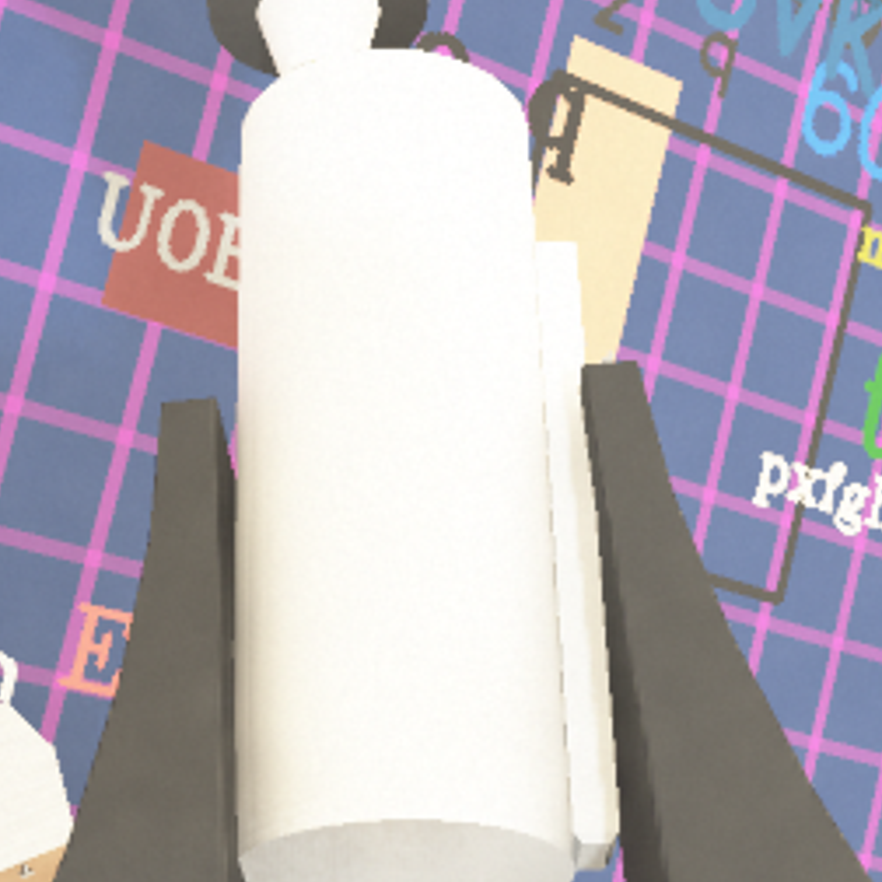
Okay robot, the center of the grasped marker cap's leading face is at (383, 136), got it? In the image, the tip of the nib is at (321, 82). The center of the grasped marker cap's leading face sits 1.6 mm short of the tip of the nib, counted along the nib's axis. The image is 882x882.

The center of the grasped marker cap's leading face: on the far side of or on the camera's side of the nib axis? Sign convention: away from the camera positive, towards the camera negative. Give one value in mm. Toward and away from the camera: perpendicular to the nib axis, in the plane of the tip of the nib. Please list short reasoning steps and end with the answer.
Leading end at (383, 136), nib at (321, 82)
Gap along the axis ≈ 1.6 mm
Pushed straight on, it lands at (382, 115)
Its miss has a component of 37.0 px away from the camera
Scale that way ≈ 9.47 px/mm
Offset = 37.0 / 9.47 = 3.9 mm
Answer: 3.9

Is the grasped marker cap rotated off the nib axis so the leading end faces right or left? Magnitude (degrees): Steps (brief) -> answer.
Leading end at (383, 136)
30 mm back along its center line: (394, 552)
If it were straight, that would be at (408, 552)
The difference has a component of 14.4 px left
At about 17.17 px/mm, that's 14.4 / 17.17 = 0.8 mm
Its rear end leans asin(0.8 / 30) = 2° that way, so its leading end points right
Answer: 2° right
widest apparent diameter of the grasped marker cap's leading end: 285 px
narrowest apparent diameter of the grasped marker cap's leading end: 170 px
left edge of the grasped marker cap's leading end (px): (241, 140)
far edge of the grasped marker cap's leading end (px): (386, 216)
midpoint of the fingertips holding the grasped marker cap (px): (402, 431)
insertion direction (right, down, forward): [-0.03, -0.86, 0.50]
